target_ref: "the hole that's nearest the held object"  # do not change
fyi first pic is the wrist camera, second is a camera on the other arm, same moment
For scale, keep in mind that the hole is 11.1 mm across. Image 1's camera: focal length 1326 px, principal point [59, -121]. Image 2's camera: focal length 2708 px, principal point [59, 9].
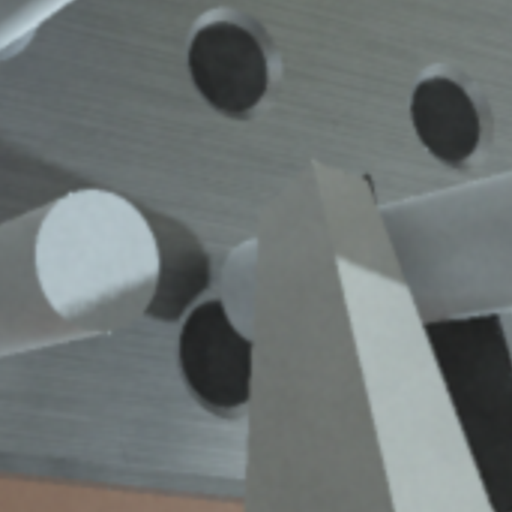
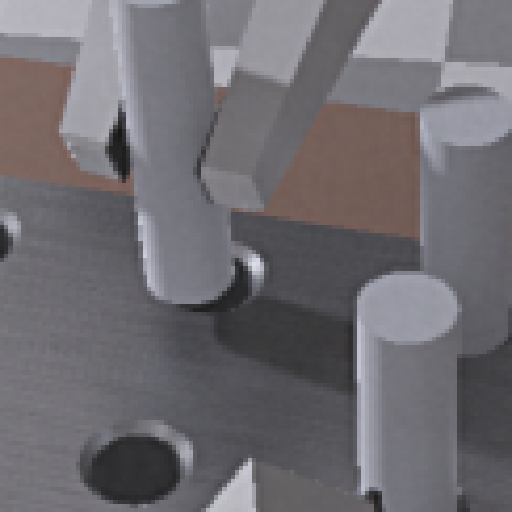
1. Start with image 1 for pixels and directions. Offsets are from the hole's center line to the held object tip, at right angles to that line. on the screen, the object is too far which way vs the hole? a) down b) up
b
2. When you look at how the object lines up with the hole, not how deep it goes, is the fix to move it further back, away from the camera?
No
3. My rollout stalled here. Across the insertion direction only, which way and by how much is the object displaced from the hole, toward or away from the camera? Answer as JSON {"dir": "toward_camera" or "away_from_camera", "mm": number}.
{"dir": "away_from_camera", "mm": 2}
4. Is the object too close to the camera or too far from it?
Too far
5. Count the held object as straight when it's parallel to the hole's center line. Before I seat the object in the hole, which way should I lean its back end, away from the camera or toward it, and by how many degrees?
Toward the camera, by 2 degrees.
